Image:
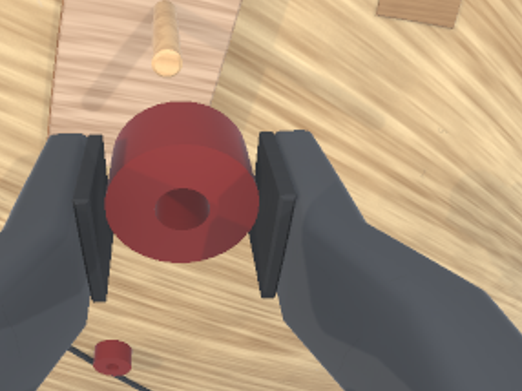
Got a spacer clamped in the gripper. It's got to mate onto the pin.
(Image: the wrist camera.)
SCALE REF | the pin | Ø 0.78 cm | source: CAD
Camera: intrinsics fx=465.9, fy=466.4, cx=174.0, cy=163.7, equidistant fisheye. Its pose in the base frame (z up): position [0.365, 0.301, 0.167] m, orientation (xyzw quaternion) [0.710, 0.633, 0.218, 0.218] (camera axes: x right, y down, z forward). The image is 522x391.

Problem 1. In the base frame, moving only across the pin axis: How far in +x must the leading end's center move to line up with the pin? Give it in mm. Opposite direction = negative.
-3.2
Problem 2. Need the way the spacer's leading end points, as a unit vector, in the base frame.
[0.02, 0.01, -1.00]
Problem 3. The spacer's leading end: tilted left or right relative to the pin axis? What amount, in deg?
1° right
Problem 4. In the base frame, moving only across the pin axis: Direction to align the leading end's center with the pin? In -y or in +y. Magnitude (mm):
1.3 mm -y
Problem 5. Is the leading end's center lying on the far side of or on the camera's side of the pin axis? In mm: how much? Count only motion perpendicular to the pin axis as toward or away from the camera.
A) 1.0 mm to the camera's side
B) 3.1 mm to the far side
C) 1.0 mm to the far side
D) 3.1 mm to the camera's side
B
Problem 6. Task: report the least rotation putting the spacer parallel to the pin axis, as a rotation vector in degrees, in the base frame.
[-1, 1, 0]
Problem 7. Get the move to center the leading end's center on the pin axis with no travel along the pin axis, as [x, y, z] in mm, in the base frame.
[-3.2, -1.3, 0.0]
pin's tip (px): (167, 65)
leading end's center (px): (179, 160)
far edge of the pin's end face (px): (167, 76)
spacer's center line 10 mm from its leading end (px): (181, 194)
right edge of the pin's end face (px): (179, 64)
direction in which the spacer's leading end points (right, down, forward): [-0.02, -0.57, 0.82]
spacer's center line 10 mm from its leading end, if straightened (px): (182, 195)
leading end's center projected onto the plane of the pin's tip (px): (173, 76)
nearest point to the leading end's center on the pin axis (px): (170, 147)
